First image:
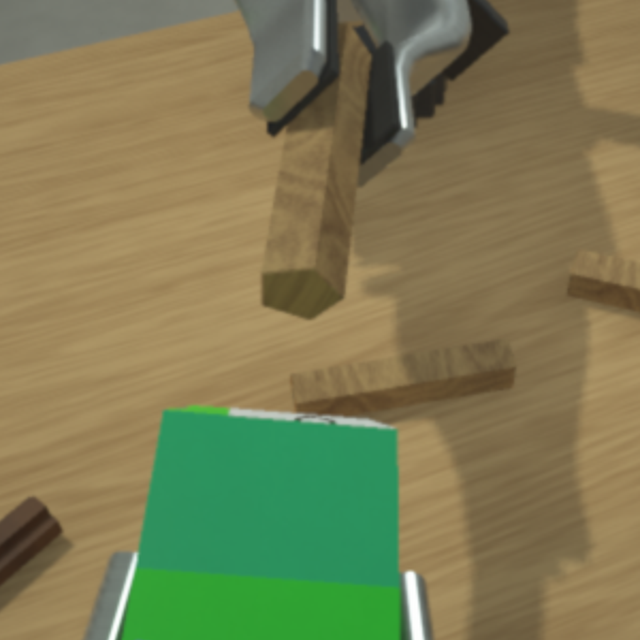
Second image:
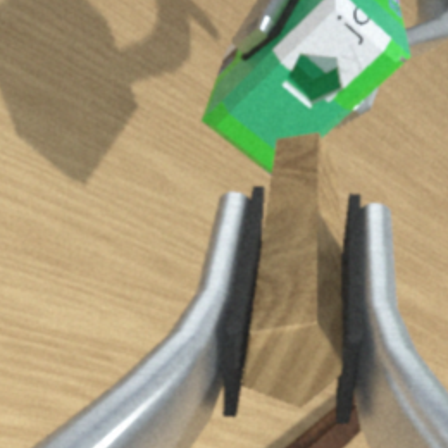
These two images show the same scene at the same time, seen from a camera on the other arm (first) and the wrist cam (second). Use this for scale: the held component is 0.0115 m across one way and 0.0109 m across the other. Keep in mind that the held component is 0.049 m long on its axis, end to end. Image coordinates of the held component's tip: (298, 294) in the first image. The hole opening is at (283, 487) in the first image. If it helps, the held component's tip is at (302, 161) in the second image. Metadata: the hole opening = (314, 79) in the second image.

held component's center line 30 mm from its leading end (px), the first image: (321, 133)
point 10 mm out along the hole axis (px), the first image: (289, 412)
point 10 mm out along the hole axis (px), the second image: (312, 101)
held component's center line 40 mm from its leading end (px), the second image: (294, 312)
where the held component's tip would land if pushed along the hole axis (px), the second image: (309, 84)
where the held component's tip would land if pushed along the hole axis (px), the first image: (283, 494)
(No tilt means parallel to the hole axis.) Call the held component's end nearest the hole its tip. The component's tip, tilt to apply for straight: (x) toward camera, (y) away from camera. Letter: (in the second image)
x
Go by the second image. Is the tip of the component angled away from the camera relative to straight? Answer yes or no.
yes
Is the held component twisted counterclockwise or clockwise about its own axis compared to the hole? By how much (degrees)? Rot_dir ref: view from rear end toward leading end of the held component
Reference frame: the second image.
counterclockwise, 17°
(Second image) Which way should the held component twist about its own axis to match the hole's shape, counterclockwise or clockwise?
clockwise
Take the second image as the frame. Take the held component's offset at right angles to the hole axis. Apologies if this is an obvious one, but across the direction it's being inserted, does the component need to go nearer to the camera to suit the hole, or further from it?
nearer
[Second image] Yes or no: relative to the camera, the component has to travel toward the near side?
Yes
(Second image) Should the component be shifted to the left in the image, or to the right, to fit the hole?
It should be shifted to the right.
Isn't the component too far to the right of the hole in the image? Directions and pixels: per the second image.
No
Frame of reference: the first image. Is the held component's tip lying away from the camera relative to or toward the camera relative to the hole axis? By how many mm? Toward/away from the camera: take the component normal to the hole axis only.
away, 1.6 mm
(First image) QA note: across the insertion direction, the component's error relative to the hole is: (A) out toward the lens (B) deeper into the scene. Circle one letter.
B
